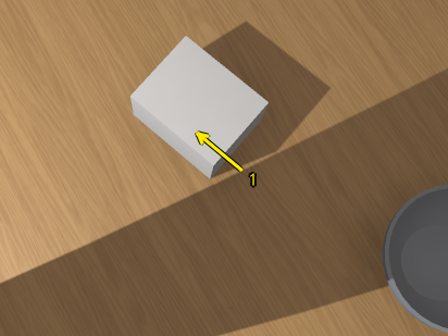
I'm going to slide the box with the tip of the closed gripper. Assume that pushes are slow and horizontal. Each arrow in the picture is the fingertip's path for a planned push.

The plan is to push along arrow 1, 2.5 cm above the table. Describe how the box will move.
It slides, and turns clockwise by about 10° (seen from above).
